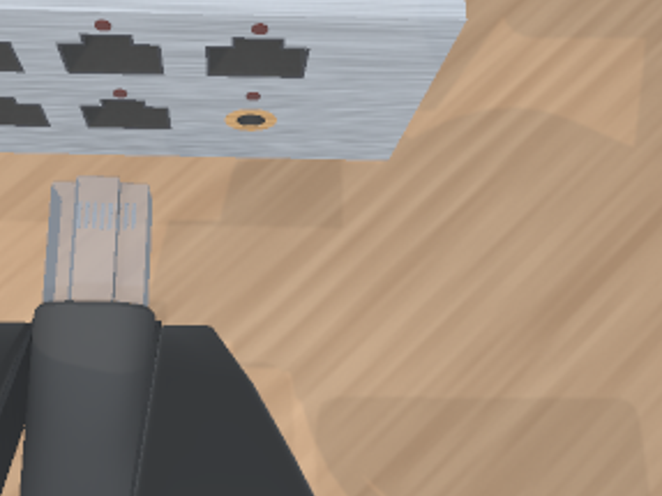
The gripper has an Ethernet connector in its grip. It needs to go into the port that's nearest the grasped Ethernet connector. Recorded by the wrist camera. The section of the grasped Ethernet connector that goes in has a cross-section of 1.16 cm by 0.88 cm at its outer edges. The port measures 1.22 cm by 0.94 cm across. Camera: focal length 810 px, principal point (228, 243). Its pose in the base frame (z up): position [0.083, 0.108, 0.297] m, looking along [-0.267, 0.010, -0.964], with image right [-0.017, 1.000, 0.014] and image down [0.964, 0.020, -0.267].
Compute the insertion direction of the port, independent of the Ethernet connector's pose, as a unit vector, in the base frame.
[-1.00, 0.00, 0.00]

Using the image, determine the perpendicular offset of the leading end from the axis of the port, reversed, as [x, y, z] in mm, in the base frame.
[0.0, 0.0, 0.0]

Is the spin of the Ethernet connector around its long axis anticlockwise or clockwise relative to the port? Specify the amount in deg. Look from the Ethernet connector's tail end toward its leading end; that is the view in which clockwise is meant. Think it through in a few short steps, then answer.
Across its leading end, its midline runs from (57, 189) to (150, 191)
Matched to the port, that would run from (57, 189) to (150, 191)
So it's rolled about 0°
Answer: 0°
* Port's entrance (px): (111, 59)
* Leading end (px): (103, 190)
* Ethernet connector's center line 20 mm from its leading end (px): (94, 351)
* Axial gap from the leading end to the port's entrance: 18.0 mm
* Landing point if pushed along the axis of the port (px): (111, 59)
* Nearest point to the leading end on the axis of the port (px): (103, 190)
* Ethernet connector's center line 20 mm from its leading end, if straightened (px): (94, 351)
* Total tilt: 0°
